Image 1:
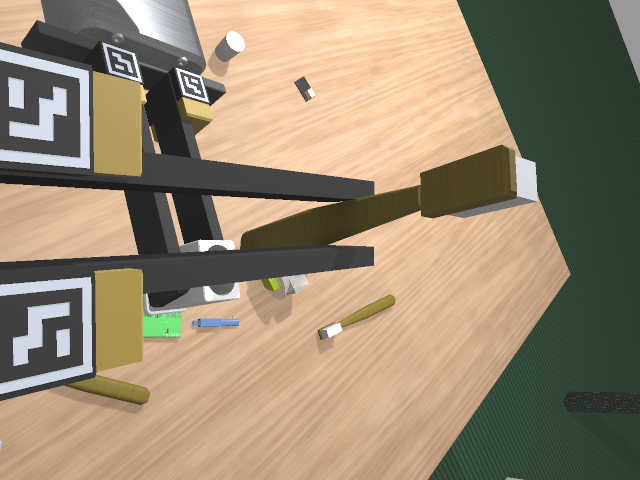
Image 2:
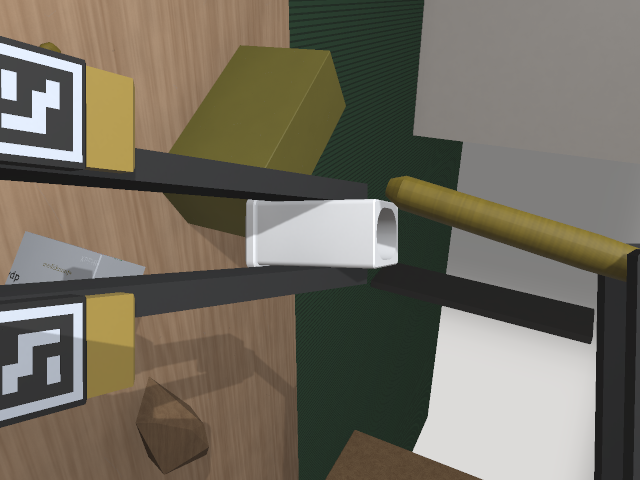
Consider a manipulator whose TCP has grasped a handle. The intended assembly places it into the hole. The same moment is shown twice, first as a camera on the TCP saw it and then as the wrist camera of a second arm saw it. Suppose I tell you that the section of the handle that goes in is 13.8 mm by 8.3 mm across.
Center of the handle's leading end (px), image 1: [245, 248]
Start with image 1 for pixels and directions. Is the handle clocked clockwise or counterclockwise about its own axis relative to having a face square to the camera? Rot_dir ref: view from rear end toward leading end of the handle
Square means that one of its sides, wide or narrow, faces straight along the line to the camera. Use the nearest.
Clockwise
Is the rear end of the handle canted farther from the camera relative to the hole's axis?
No
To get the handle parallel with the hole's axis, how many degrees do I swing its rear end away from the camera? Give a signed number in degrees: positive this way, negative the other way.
19
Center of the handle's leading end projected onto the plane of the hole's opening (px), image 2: [379, 189]
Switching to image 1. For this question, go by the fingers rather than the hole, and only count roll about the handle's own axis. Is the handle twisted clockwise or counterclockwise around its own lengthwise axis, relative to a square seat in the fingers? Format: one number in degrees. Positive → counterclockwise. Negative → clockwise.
-8
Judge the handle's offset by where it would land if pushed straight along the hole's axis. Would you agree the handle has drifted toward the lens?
No
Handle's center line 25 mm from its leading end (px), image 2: [481, 217]
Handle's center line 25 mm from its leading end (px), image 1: [274, 240]
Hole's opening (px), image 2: [387, 233]
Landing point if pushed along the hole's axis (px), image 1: [240, 250]
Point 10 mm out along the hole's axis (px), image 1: [237, 266]
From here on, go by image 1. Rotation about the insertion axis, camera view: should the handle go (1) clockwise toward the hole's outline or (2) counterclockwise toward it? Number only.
2
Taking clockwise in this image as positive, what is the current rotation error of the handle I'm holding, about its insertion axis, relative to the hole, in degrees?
+9°
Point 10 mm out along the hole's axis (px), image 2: [421, 234]
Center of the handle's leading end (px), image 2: [390, 188]
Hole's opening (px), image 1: [220, 269]
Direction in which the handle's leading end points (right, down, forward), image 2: [-0.88, -0.33, 0.34]
